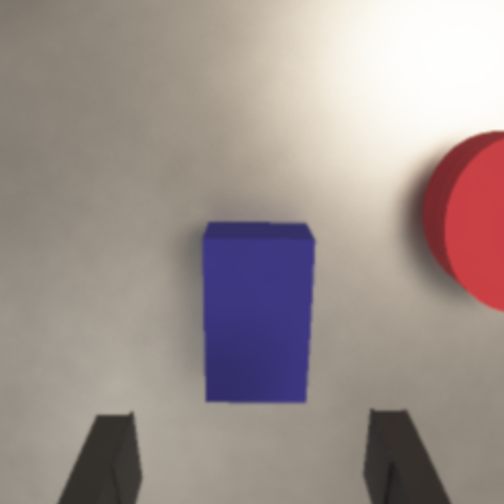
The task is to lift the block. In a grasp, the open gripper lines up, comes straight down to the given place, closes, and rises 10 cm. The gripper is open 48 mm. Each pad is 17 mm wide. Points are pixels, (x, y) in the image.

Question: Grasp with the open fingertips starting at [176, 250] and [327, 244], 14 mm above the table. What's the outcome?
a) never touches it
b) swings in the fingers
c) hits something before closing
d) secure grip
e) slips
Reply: d
